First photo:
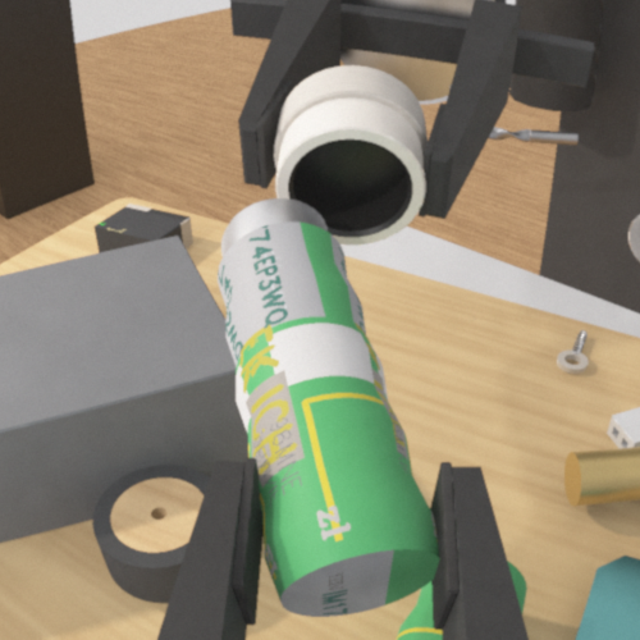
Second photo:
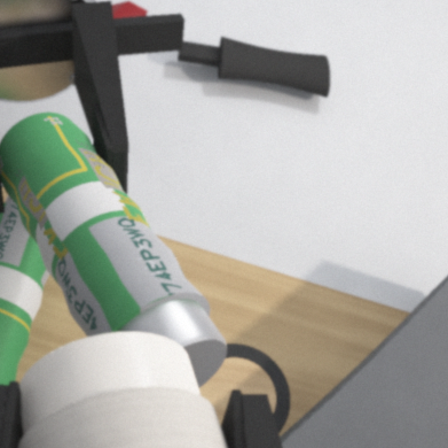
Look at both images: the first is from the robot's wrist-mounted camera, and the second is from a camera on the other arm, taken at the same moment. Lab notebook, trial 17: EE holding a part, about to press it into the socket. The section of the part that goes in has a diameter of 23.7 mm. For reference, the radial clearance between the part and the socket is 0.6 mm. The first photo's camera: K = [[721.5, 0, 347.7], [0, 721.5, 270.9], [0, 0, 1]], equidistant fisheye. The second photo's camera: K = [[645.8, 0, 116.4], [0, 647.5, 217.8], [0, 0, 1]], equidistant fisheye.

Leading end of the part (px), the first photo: (274, 239)
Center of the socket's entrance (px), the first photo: (350, 190)
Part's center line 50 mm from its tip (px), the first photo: (319, 425)
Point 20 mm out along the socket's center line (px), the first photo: (348, 254)
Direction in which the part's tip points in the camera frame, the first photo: [-0.23, -0.68, 0.70]
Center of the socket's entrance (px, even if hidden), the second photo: (104, 382)
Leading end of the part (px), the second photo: (180, 376)
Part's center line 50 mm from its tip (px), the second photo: (81, 219)
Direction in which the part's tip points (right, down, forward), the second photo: [0.44, 0.64, -0.63]
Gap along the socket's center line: 4.5 mm
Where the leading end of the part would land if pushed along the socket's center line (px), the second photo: (185, 394)
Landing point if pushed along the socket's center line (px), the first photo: (276, 225)
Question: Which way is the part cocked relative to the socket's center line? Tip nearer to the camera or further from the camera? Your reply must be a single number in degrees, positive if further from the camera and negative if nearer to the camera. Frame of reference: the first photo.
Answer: 2
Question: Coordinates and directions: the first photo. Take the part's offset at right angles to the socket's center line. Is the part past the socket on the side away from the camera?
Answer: Yes
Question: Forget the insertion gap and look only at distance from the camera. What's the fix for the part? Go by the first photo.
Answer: Move it toward the camera.
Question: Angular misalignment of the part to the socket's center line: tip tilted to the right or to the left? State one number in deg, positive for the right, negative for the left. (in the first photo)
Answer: -14
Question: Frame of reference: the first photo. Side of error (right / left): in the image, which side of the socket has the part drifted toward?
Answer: Left
